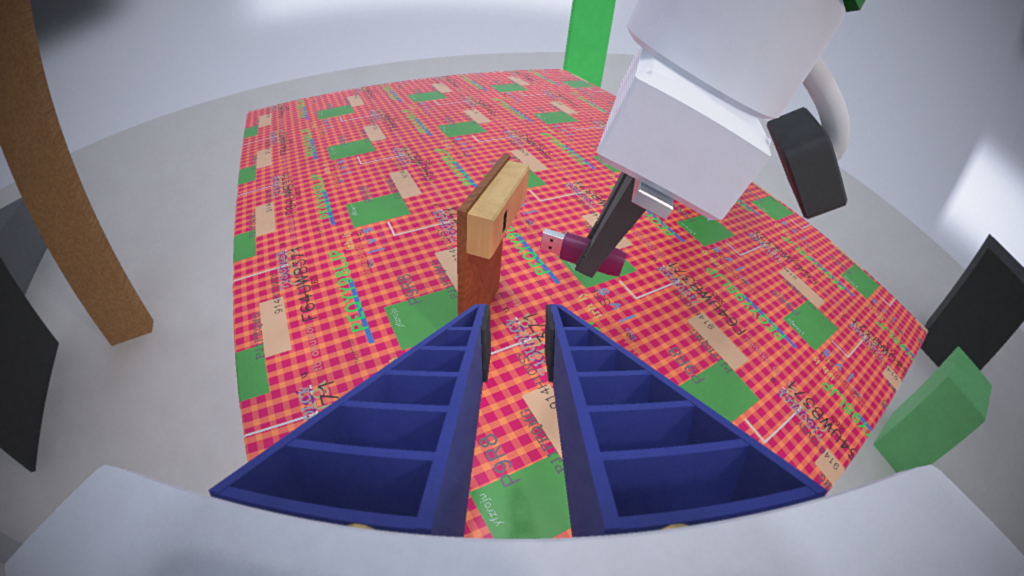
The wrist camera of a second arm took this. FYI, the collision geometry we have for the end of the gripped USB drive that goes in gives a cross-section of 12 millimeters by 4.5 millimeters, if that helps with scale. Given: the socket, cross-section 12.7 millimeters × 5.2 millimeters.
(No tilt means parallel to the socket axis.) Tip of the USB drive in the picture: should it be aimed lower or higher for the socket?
lower
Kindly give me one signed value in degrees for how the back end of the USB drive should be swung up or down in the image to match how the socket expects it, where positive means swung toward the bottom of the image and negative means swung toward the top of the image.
-3°
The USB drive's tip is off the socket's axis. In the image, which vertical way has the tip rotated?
Up
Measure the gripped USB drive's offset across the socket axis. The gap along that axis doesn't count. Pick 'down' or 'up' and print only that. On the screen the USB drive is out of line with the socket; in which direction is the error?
down
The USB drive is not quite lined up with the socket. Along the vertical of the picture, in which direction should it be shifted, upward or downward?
Upward
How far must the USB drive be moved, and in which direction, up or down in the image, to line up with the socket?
4.0 mm up
